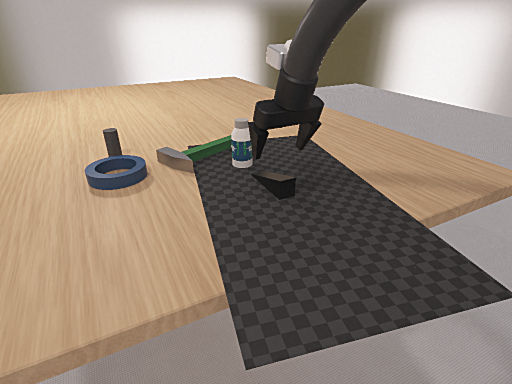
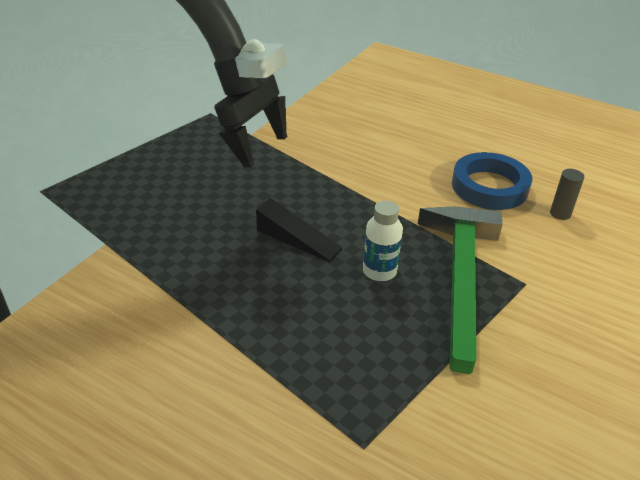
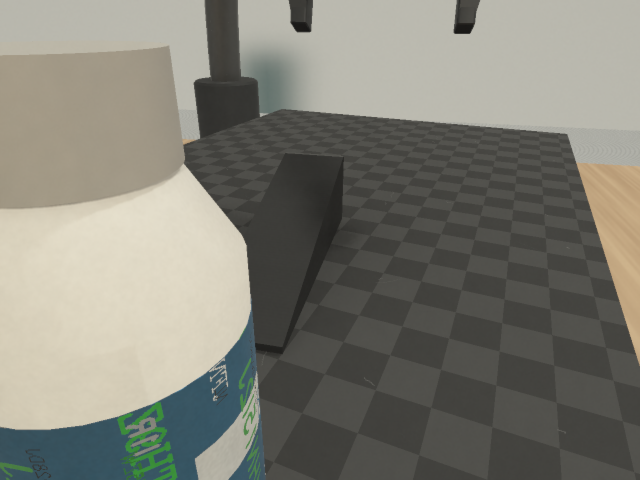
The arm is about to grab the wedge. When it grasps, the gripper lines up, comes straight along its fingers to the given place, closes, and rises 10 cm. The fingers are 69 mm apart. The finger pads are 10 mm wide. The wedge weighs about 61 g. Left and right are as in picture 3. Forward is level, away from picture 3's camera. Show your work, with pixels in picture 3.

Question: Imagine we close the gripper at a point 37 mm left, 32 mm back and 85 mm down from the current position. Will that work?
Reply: Open fingertips: [236, 213] and [371, 225]
Their height above the table: 10 mm
Way in: clear.
The fingers overlap it by 26 mm from their tips.
Width at the pads: 31 mm
Once gripped, the pads press on it head-on.
Weight: about 61 g
Center of mass: [295, 226]
The pads can hold that.
Answer: Yes
